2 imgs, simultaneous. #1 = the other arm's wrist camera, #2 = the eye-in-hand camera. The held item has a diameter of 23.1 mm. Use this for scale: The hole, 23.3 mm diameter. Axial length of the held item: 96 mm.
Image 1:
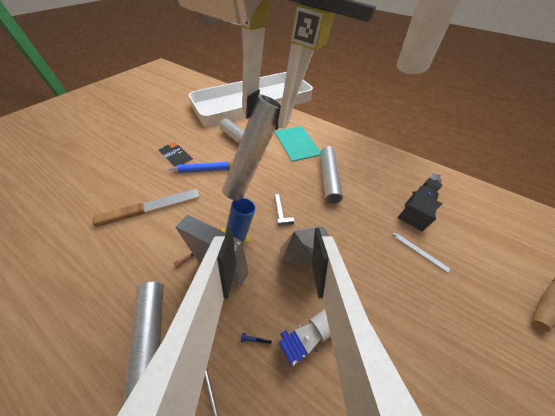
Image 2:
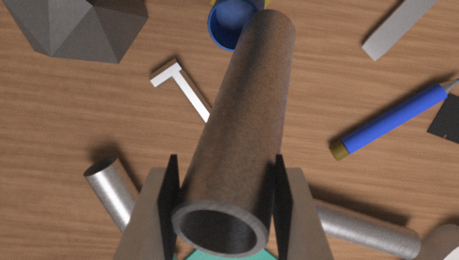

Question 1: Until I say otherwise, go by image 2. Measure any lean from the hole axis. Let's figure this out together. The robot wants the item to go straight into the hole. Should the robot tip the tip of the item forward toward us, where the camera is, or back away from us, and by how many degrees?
Back away from us, 8 degrees.
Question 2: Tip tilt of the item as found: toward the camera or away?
As found, the tip is tilted 8° toward the camera.
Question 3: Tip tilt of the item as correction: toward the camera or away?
As correction, the tip should be tilted 8° away from the camera.
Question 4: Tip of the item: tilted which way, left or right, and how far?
5° to the right
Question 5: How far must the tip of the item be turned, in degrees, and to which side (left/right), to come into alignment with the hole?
5 degrees, left
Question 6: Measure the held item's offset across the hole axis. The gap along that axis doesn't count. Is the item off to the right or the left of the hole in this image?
The right
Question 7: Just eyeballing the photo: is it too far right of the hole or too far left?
It's too far right.
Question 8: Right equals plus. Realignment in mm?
-15 mm
